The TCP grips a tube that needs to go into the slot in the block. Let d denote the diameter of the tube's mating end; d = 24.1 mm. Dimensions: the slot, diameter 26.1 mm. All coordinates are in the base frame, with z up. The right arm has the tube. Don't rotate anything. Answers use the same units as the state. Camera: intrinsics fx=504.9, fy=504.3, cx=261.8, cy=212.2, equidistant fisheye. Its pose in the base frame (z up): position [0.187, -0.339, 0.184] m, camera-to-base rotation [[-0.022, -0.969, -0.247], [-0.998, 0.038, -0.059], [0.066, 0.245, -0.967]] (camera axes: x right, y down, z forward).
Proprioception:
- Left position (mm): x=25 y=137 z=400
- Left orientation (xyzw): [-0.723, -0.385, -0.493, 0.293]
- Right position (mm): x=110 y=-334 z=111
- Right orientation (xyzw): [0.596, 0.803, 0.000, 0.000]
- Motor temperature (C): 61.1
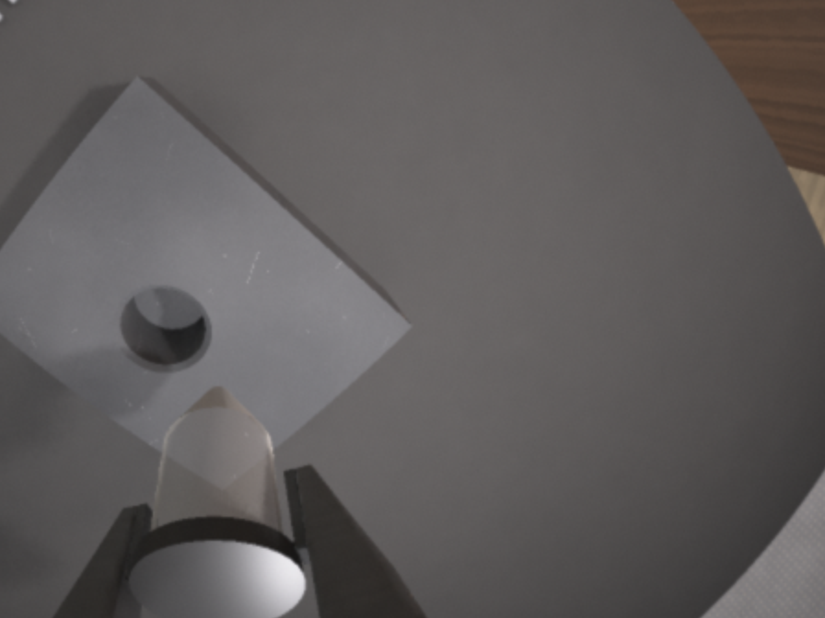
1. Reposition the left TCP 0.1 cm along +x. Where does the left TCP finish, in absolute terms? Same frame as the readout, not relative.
x=26 y=137 z=400

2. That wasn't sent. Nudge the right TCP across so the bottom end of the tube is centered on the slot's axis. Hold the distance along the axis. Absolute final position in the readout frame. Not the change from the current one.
x=117 y=-317 z=111
